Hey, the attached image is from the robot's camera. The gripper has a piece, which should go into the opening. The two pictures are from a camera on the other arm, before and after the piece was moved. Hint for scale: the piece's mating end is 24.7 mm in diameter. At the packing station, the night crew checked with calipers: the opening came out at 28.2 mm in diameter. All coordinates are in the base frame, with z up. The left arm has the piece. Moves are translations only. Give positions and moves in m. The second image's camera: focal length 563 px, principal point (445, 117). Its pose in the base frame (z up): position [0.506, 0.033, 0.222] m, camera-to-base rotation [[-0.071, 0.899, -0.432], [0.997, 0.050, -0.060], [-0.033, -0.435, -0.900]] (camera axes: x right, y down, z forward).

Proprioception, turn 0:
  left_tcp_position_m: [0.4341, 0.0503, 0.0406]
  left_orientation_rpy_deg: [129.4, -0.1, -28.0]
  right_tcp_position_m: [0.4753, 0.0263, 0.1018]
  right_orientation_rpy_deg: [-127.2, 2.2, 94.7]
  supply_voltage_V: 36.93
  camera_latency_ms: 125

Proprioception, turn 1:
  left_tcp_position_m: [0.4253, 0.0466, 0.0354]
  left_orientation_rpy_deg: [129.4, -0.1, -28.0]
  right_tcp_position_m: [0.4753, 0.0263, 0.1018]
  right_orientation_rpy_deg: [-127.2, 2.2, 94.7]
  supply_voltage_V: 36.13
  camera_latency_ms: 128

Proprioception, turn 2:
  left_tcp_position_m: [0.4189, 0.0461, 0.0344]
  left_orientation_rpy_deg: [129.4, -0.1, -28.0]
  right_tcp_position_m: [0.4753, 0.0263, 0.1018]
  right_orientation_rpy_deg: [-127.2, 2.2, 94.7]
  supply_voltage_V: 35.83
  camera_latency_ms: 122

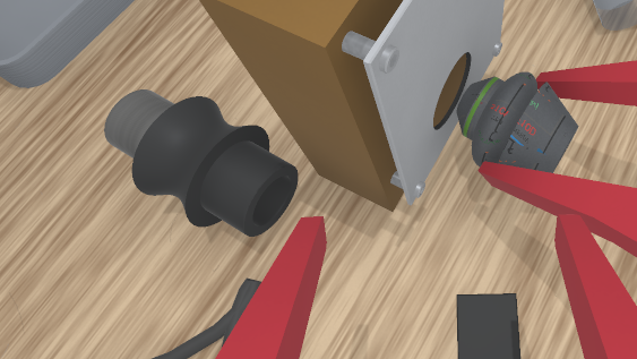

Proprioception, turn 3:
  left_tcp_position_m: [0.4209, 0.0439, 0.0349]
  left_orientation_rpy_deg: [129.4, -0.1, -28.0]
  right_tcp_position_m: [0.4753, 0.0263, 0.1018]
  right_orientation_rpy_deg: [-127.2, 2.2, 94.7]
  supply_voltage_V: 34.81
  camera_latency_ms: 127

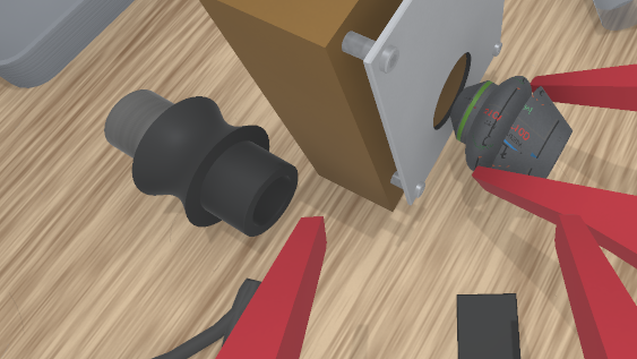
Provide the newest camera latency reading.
127 ms
